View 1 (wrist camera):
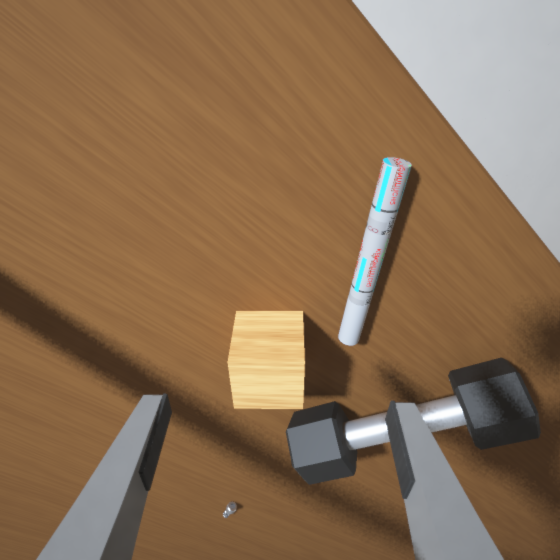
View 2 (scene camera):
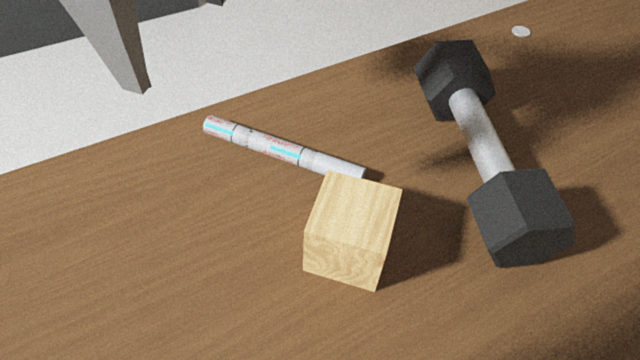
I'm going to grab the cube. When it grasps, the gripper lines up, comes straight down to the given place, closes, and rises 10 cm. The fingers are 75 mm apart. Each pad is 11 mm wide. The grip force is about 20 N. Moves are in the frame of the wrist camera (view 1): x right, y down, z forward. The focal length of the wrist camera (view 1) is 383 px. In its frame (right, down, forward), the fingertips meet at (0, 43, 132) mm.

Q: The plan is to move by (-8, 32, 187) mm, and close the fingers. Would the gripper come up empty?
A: No
